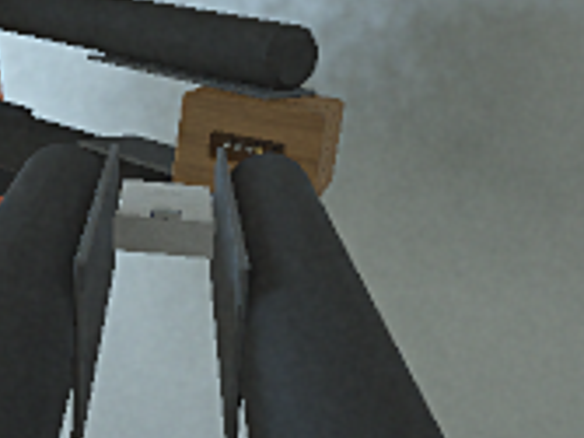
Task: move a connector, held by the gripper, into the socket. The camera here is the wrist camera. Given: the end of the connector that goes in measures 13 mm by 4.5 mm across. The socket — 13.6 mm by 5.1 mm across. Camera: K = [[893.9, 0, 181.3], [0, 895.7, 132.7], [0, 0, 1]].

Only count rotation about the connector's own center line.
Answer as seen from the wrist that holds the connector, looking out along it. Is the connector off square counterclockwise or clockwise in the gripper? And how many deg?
clockwise, 2 deg

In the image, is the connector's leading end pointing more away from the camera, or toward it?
away
